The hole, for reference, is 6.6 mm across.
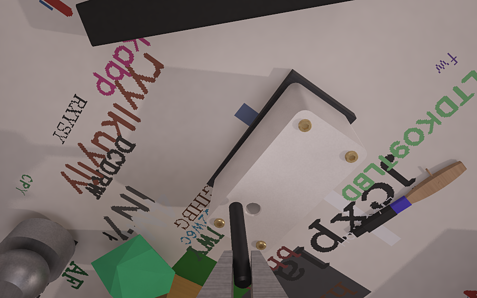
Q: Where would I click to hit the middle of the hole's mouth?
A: (252, 209)

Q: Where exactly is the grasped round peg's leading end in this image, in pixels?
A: (235, 205)

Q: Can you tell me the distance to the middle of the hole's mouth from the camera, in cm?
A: 14.5 cm

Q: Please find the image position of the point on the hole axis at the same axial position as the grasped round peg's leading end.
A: (252, 214)

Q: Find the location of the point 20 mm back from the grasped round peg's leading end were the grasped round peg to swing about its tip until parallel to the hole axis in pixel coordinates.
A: (232, 240)

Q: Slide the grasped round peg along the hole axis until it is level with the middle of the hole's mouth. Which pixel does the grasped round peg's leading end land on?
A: (236, 201)

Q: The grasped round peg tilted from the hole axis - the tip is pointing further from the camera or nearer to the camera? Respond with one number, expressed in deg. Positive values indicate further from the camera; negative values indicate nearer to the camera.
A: -1

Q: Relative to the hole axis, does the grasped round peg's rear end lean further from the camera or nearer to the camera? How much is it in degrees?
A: 1° further

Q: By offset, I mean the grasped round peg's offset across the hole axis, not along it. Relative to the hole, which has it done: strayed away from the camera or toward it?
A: toward

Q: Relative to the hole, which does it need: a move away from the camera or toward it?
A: away

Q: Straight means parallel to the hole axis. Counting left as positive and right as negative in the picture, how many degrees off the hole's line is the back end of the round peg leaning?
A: -7°
